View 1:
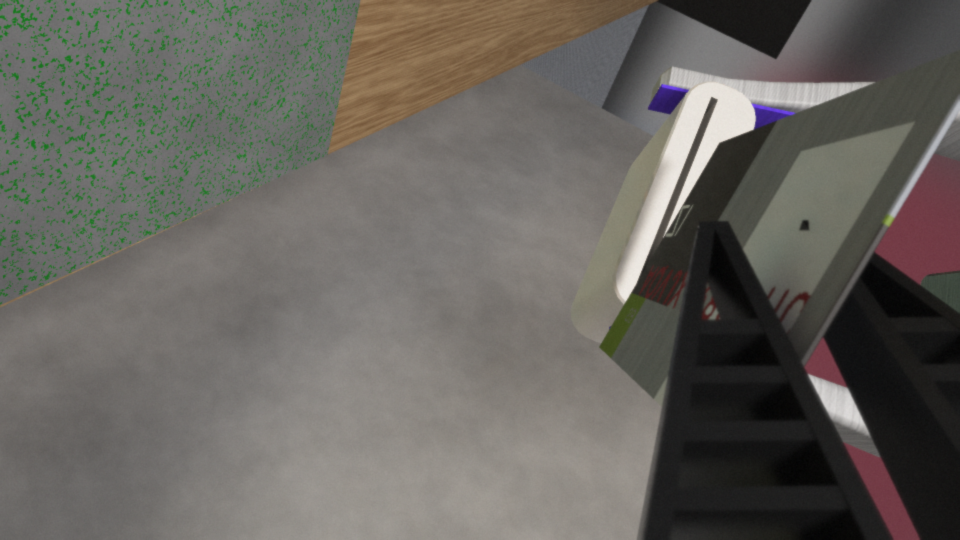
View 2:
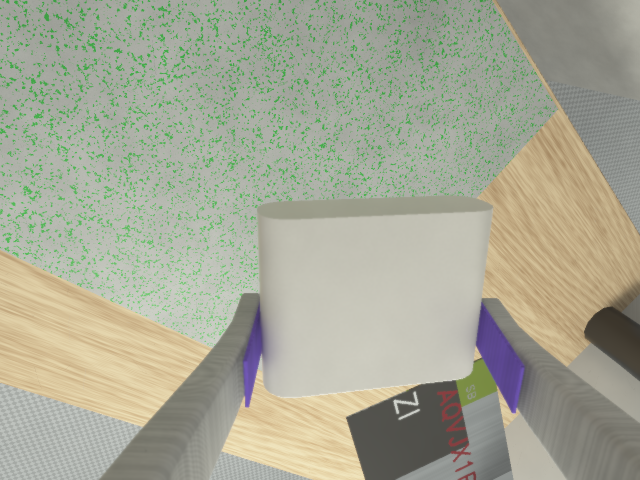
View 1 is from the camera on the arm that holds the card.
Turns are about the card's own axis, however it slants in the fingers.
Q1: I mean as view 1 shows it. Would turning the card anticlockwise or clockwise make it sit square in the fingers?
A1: anticlockwise
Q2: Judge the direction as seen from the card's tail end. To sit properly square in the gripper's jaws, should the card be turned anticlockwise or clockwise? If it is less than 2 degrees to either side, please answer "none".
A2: anticlockwise
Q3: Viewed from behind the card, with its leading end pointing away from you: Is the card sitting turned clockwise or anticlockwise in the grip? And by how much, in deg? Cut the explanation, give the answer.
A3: clockwise, 30 degrees
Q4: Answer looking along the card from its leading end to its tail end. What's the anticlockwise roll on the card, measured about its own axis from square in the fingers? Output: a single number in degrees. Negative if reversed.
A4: +30
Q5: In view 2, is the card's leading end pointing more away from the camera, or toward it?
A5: toward
